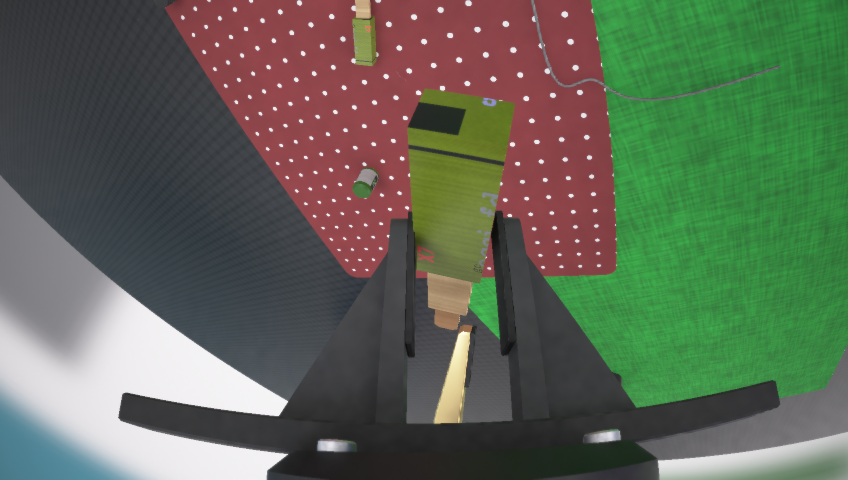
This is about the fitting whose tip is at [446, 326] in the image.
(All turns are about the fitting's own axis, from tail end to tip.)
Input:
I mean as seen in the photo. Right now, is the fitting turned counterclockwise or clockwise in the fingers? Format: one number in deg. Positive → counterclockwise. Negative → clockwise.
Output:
-15
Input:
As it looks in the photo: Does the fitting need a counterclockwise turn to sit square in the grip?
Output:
yes
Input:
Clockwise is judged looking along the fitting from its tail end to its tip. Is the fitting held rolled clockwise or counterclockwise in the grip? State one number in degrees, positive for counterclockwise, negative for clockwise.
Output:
-15
